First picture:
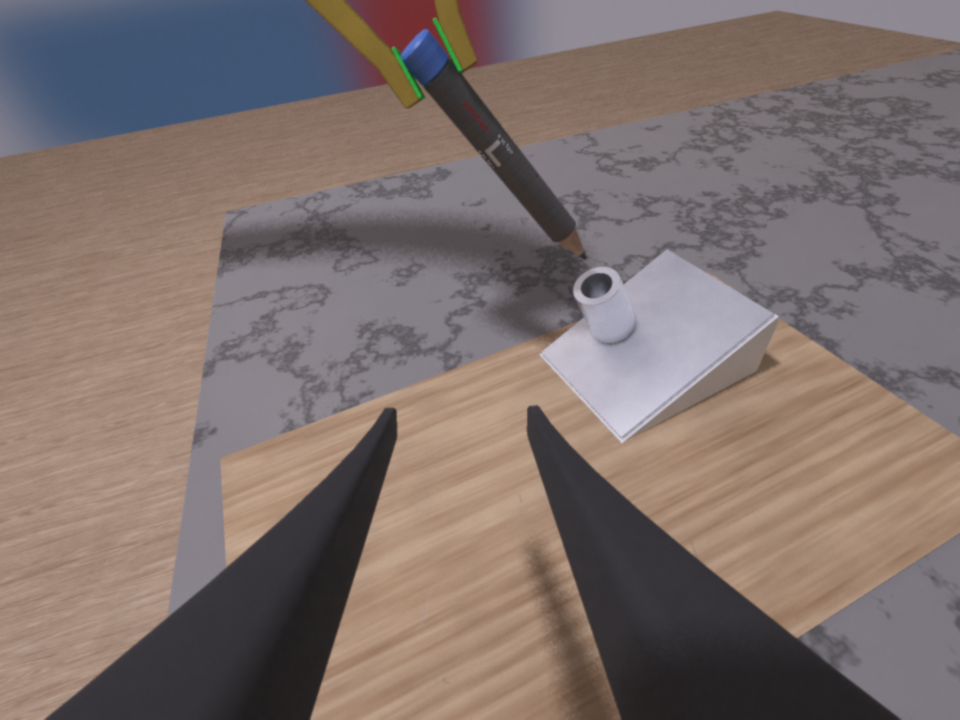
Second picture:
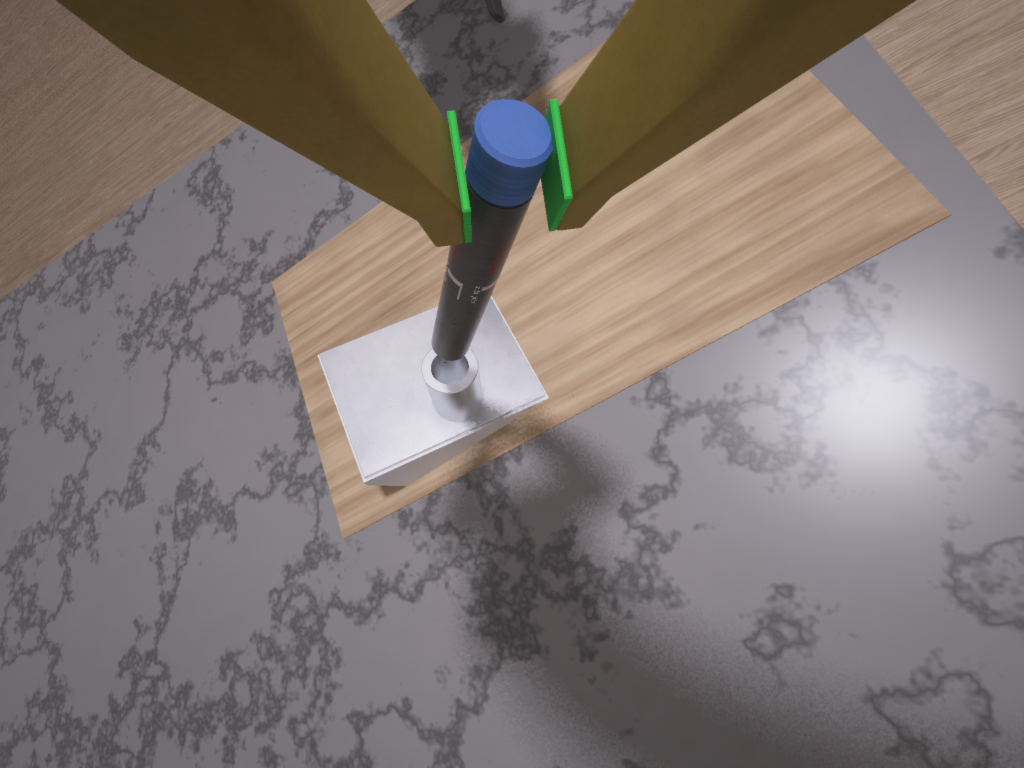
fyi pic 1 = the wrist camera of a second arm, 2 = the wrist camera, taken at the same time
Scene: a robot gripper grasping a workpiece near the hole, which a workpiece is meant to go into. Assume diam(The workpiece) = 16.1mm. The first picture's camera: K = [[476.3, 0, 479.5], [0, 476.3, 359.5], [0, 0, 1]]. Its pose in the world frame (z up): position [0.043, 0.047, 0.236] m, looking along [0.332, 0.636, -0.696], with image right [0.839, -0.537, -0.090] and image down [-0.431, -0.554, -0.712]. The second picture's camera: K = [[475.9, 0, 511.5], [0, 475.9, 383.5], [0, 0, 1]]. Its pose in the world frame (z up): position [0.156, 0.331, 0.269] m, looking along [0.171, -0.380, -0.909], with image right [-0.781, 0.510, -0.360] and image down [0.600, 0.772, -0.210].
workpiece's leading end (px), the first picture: [585, 258]
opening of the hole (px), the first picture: [596, 285]
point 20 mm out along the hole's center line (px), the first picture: [587, 263]
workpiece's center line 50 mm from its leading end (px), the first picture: [536, 197]
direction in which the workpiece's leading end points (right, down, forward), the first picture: [0.64, 0.51, 0.58]
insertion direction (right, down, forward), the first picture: [0.44, 0.50, 0.75]
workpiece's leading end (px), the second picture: [444, 361]
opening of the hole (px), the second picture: [449, 367]
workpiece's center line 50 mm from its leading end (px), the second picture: [458, 317]
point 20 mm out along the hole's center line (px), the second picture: [444, 348]
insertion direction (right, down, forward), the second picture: [0.00, 0.41, 0.91]
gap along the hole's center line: 18 mm
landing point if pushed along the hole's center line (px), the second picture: [449, 377]
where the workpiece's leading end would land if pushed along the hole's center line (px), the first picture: [593, 278]

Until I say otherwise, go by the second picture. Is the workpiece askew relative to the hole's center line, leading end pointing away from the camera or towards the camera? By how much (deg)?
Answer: away, 11 deg

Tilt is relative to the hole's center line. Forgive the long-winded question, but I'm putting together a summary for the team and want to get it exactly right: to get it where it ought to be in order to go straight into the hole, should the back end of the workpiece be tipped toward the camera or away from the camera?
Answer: Away

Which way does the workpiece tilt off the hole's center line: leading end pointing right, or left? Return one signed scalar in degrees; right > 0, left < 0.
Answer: -10

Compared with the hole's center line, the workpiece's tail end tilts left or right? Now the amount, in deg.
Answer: right, 10 deg

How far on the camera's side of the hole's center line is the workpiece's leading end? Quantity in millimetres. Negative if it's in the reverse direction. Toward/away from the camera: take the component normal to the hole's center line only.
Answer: 6

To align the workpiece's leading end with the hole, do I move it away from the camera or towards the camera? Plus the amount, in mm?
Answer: away, 6 mm

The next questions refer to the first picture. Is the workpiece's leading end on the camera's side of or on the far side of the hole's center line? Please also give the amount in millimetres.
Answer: far side, 6 mm

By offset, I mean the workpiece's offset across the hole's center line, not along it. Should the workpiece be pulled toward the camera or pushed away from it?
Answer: pulled
